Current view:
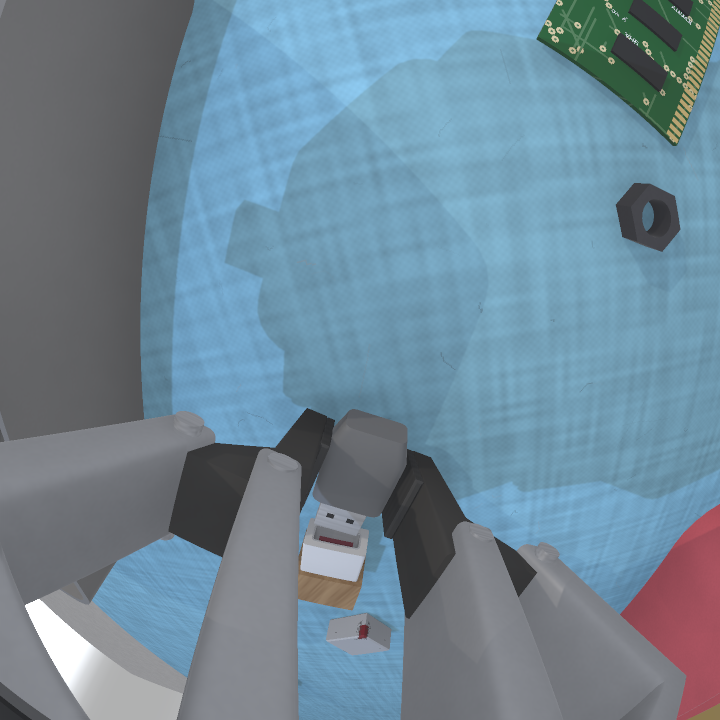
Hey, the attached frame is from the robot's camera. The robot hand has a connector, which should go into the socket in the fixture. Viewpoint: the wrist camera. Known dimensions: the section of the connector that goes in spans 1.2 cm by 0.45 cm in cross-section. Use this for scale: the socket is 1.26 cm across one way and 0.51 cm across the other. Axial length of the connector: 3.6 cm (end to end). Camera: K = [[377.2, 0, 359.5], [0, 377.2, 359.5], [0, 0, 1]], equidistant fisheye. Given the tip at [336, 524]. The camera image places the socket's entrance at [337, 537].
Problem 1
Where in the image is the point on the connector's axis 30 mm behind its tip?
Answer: [369, 446]
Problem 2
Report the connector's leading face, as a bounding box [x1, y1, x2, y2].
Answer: [313, 512, 358, 536]
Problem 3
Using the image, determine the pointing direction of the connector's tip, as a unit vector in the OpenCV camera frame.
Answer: [-0.28, 0.85, 0.45]
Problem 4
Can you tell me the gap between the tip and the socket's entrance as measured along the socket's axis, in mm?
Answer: 5.2 mm
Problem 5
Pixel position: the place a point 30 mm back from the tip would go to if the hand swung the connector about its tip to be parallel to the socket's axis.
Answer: [353, 441]
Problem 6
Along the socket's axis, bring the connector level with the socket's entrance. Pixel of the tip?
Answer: [334, 535]
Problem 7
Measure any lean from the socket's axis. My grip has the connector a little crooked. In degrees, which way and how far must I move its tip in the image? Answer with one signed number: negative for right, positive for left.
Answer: -7°
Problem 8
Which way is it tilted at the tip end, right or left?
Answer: left
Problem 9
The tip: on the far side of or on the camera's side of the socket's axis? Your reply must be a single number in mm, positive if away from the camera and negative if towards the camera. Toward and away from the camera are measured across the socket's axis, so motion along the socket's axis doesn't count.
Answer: 0.4
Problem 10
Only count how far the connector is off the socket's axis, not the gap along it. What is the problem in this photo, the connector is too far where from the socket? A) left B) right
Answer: A
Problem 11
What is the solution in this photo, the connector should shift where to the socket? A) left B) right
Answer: B
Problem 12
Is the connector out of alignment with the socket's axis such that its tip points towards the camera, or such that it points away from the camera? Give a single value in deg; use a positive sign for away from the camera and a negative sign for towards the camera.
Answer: 1
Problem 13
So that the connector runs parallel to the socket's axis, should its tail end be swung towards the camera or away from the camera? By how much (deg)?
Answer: away, 1°
